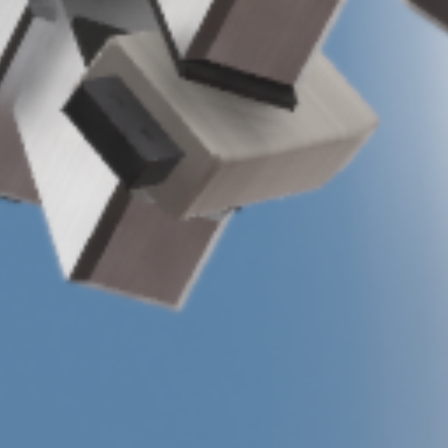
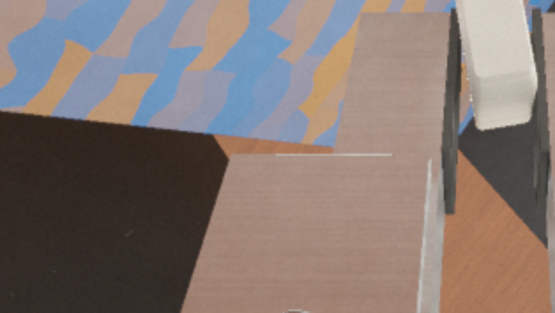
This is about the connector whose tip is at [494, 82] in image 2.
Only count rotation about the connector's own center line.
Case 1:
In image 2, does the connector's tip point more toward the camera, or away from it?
away

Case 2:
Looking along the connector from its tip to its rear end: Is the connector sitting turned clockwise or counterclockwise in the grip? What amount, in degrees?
9.9° clockwise
